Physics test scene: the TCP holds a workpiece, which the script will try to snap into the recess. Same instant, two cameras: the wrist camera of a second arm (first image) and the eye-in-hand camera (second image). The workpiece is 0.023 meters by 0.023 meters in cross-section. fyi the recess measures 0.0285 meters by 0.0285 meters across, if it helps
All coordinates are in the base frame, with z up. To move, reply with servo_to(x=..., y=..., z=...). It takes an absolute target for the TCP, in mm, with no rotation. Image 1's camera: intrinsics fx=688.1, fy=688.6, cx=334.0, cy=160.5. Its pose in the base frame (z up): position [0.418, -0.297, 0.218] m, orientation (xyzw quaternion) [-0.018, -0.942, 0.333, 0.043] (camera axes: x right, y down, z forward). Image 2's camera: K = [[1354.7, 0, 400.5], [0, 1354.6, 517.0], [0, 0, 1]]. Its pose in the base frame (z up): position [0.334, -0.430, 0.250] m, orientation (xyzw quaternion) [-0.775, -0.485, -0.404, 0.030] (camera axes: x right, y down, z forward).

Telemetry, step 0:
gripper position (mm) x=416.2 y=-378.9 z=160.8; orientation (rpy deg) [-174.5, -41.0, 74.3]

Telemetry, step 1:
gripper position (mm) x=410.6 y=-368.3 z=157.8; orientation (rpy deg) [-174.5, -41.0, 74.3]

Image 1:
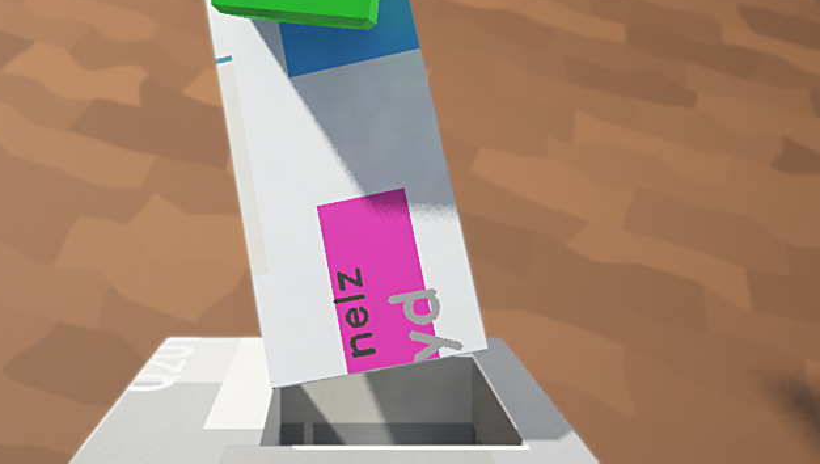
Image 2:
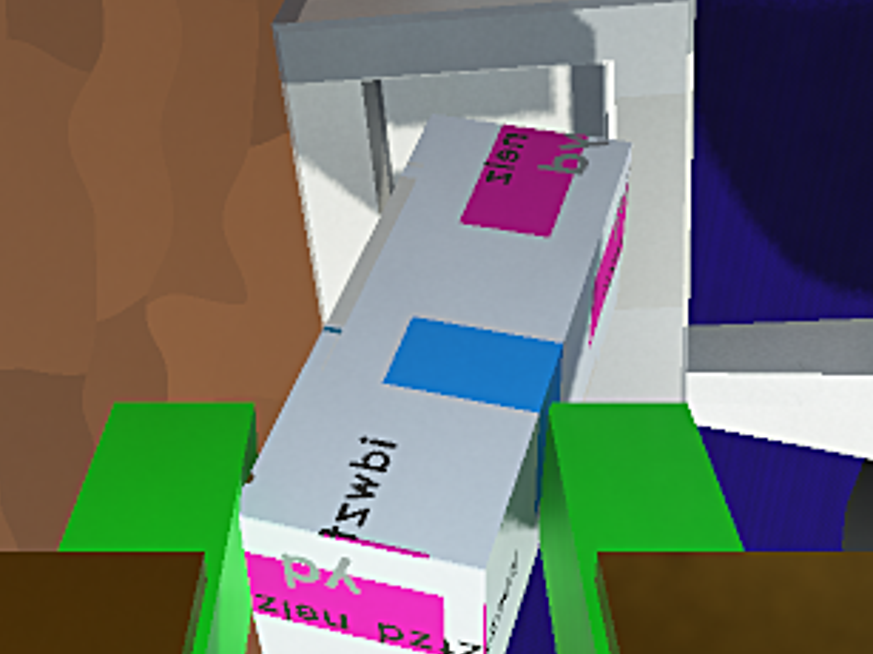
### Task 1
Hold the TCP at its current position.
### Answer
servo_to(x=410.6, y=-368.3, z=157.8)
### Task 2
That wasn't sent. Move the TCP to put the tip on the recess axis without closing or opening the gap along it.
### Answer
servo_to(x=409.9, y=-371.4, z=154.3)
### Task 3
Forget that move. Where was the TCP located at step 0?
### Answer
x=416.2 y=-378.9 z=160.8
